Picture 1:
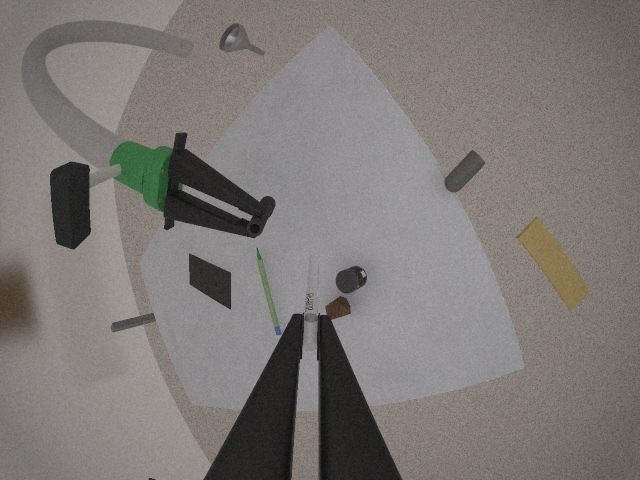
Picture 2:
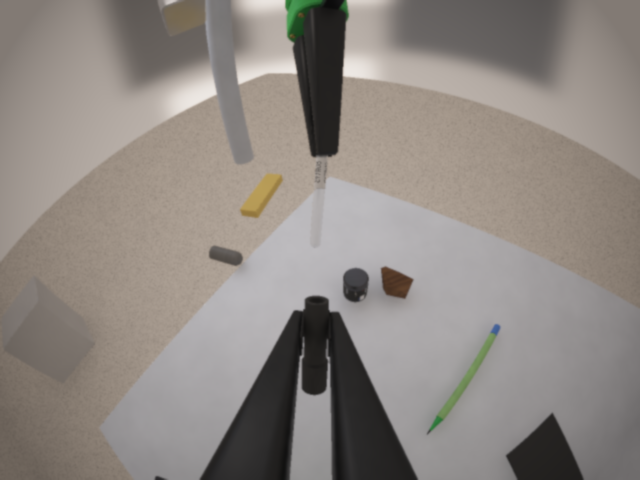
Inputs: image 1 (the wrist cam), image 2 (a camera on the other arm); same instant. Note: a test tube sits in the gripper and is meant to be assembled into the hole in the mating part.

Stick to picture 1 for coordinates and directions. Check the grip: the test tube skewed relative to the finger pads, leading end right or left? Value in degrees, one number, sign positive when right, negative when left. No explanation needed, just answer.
0
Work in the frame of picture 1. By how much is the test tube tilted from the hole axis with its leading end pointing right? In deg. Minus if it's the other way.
-1
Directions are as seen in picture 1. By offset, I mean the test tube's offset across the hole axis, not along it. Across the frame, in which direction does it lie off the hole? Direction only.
right
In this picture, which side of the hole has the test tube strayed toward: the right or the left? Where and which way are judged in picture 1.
It has strayed toward the right.
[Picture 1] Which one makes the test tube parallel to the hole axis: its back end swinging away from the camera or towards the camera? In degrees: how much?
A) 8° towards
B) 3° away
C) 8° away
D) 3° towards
D
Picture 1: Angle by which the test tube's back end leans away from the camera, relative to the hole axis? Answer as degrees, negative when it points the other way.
3
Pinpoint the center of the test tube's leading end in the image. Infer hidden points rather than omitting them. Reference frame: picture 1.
(313, 256)
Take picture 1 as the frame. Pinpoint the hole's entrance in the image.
(254, 229)
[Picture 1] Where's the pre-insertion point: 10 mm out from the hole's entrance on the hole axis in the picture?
(251, 234)
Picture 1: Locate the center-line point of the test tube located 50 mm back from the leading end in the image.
(311, 296)
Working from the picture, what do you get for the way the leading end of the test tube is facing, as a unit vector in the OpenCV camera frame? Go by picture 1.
[0.01, -0.50, 0.86]
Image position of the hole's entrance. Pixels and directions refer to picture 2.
(316, 299)
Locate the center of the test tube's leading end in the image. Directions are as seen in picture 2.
(314, 247)
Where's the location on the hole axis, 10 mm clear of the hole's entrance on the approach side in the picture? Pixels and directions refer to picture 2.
(317, 284)
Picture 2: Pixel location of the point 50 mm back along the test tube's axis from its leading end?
(319, 184)
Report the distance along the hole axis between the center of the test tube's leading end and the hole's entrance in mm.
20.8 mm
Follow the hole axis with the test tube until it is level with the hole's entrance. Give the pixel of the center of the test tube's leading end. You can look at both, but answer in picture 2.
(314, 273)
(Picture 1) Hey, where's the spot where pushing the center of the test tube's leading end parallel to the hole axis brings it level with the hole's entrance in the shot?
(314, 245)
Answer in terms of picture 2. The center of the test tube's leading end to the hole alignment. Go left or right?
right
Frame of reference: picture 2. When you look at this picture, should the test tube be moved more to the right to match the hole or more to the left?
right
